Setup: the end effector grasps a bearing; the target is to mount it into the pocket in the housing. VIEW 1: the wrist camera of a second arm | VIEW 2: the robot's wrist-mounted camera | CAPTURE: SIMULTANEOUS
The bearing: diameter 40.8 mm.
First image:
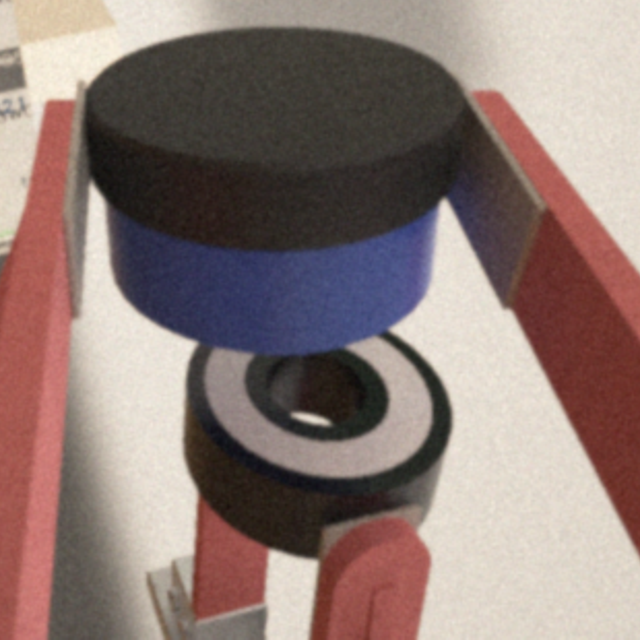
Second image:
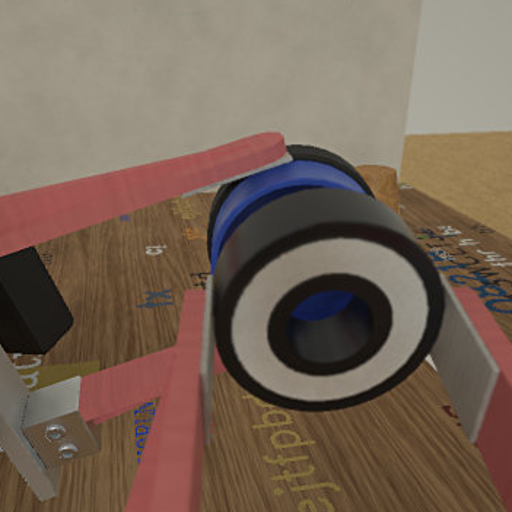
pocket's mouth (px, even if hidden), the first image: (266, 252)
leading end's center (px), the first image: (315, 386)
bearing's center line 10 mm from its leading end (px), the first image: (308, 432)
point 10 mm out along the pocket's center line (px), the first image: (266, 310)
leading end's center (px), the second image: (316, 287)
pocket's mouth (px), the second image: (301, 268)
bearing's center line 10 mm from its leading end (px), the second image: (326, 316)
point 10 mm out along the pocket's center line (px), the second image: (305, 286)
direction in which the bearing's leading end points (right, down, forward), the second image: [-0.06, -0.58, 0.81]
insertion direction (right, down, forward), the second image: [-0.01, -0.52, 0.85]
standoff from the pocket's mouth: 26.6 mm
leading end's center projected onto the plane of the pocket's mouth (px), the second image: (302, 236)
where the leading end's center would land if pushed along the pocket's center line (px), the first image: (320, 241)
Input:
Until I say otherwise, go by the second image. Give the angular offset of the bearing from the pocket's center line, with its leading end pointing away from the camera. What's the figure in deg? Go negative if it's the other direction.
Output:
-4.6
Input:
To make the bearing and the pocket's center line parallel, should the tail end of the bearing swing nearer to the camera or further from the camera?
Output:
nearer
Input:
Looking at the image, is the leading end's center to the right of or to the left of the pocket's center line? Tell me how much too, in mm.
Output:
2.1 mm right
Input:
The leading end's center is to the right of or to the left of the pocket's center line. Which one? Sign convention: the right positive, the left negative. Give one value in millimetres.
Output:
2.1
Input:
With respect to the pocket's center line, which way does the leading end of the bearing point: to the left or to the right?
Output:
left
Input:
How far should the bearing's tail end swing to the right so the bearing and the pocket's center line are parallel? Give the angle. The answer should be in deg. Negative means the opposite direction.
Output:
-1.6
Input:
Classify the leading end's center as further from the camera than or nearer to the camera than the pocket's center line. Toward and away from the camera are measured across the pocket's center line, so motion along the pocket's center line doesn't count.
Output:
nearer
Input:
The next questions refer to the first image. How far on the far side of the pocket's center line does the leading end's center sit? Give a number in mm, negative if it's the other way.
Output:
3.4
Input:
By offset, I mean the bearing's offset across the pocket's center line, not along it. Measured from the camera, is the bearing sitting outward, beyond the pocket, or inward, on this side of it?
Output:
Outward
